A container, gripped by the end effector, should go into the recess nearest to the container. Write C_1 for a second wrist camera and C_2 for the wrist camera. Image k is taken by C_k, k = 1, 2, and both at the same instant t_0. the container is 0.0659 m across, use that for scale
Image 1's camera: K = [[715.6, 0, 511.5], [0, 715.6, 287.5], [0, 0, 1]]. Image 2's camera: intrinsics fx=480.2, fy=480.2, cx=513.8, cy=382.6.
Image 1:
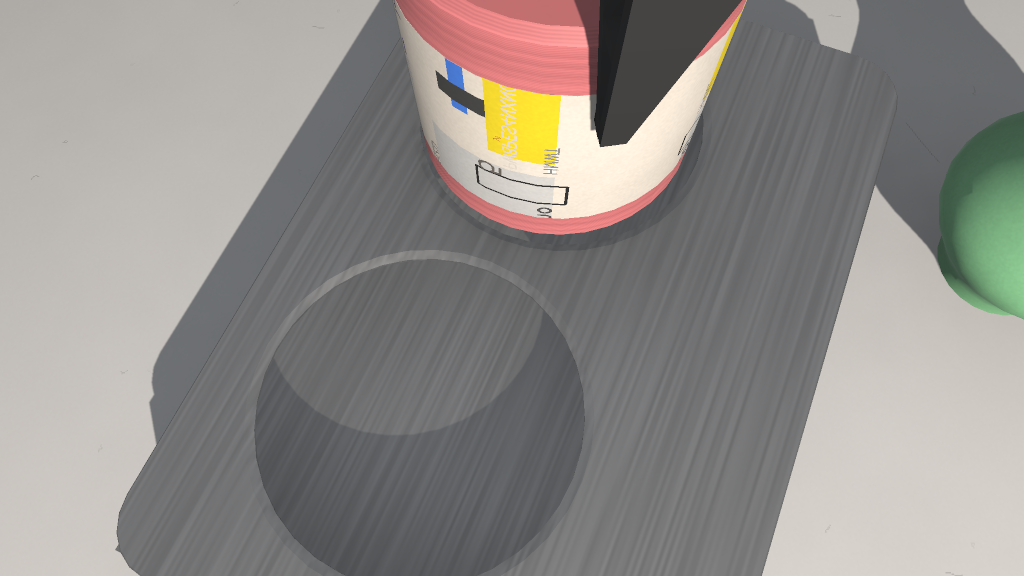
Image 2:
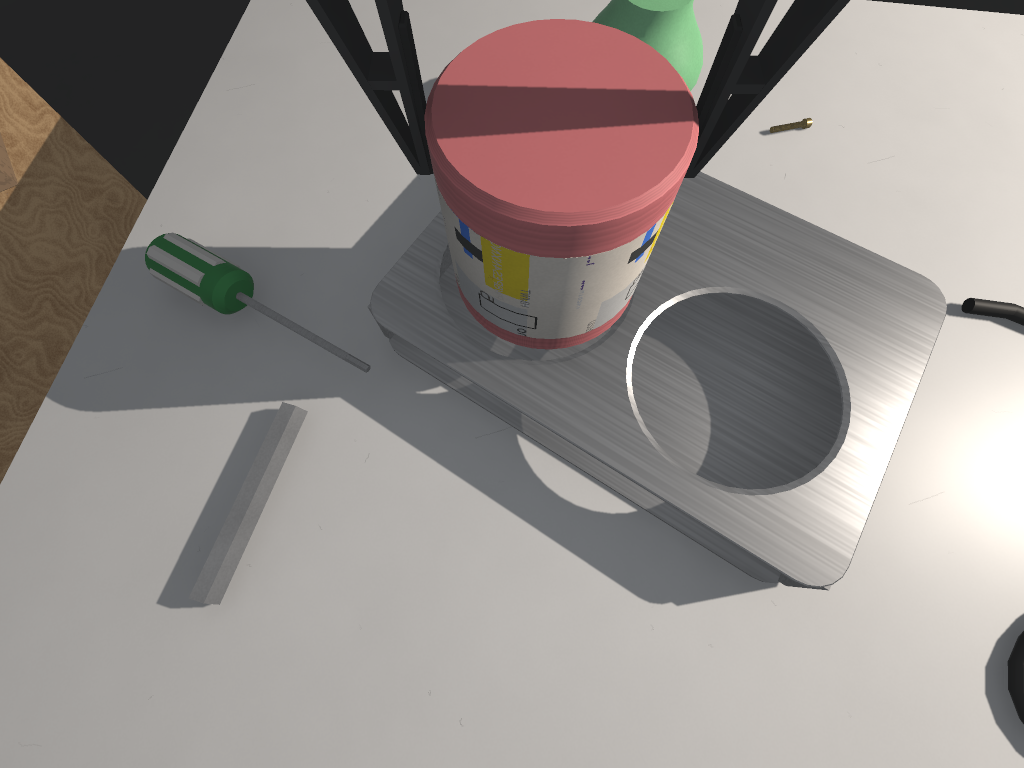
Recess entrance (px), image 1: (561, 114)
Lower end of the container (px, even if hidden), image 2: (545, 270)
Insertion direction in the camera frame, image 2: [0.01, 0.34, 0.94]
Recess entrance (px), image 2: (534, 271)

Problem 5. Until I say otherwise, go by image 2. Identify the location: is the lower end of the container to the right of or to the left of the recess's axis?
Right

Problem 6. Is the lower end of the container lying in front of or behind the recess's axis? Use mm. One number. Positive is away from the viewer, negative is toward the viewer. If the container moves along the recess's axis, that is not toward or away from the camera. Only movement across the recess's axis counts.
-2

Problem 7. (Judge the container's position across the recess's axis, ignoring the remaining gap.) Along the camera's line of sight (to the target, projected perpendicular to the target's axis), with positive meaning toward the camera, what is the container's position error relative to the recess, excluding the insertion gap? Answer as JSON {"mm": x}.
{"mm": 2}
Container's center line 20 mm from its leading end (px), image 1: (559, 66)

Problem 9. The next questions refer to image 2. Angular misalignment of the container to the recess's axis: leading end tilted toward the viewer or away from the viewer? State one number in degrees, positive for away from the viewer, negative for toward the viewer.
0
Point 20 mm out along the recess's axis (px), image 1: (565, 63)

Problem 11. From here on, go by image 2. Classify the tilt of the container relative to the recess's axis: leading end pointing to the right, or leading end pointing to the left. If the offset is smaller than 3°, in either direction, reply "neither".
neither

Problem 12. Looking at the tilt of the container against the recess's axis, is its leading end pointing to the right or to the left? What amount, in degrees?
0°
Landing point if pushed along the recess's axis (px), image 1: (554, 127)
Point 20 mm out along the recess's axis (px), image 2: (536, 238)
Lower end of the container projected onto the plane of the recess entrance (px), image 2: (544, 276)
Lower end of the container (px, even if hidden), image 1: (555, 117)
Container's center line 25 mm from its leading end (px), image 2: (549, 226)

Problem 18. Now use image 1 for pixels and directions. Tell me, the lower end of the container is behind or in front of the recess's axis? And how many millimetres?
4 mm in front

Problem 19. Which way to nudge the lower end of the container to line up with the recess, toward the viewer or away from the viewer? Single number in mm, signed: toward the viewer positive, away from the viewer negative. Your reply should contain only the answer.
-4
